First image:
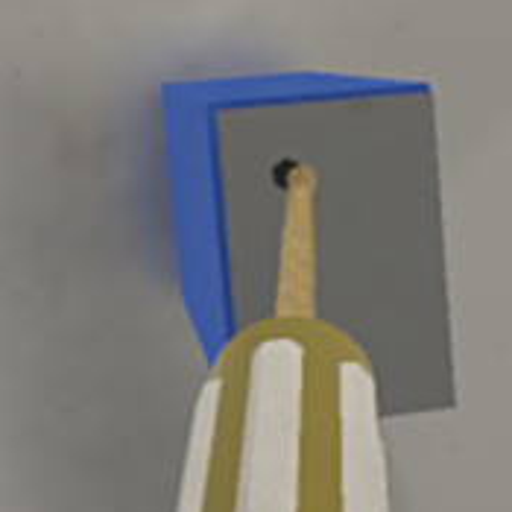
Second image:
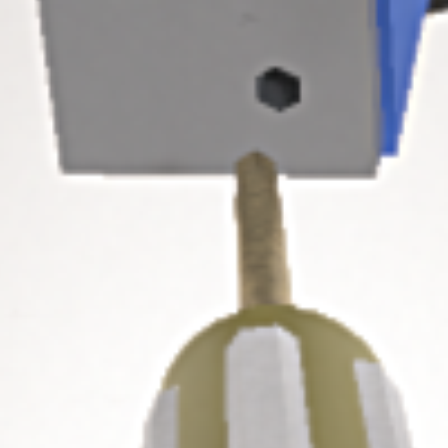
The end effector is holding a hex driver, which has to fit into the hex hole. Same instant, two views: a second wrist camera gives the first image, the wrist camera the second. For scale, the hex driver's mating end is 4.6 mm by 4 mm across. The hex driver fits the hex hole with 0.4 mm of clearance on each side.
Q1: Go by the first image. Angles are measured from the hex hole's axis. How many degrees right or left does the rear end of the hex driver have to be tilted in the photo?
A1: 9.8° right.
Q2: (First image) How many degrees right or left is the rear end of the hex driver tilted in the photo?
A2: 9.8° left.
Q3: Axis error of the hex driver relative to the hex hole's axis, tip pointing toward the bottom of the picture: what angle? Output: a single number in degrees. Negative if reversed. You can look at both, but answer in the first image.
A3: -14.7
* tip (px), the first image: (302, 177)
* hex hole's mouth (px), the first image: (287, 174)
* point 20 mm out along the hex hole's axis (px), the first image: (307, 186)
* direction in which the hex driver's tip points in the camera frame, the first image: [-0.03, -0.35, 0.94]
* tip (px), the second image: (255, 171)
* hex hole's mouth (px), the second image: (278, 89)
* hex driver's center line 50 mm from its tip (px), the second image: (269, 347)
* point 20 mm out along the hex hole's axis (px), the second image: (248, 185)
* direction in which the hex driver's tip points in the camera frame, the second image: [-0.03, -0.27, 0.96]
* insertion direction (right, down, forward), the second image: [0.14, -0.50, 0.86]
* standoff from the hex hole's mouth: 15.6 mm
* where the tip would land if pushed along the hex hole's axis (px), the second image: (278, 97)
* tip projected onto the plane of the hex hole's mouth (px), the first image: (287, 168)
